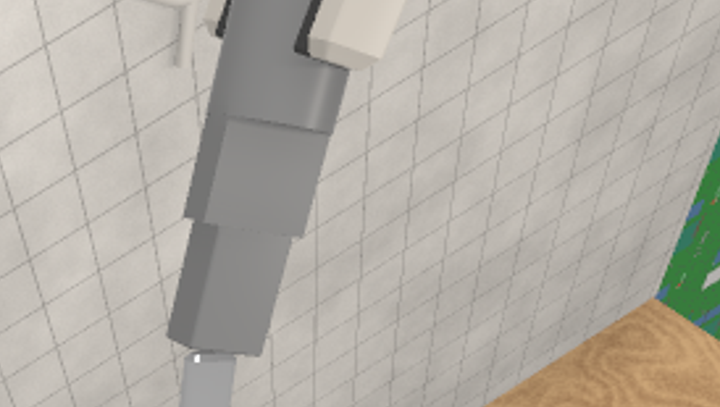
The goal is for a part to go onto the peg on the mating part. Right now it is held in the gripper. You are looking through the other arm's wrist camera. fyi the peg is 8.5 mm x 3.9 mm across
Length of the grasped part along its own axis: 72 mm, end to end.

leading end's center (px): [212, 347]
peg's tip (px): [211, 351]
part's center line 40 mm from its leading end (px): [281, 73]
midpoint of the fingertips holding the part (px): [279, 52]
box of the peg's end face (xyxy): [191, 349, 230, 354]
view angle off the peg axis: 72.5°
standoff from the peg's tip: 1.5 mm
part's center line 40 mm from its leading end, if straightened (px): [247, 69]
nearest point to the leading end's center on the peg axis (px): [212, 342]
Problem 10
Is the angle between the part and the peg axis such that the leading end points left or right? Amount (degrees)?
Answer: left, 6.7°
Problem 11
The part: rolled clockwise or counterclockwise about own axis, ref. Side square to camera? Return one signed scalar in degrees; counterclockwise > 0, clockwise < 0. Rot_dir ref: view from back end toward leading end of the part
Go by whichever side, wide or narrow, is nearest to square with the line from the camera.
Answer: 32.4
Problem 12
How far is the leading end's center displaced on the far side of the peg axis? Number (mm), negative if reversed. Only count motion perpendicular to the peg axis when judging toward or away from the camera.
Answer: -2.3
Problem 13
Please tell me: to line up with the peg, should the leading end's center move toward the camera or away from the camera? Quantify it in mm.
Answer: away, 2.3 mm
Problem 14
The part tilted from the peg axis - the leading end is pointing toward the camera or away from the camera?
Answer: toward
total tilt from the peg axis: 11.3°
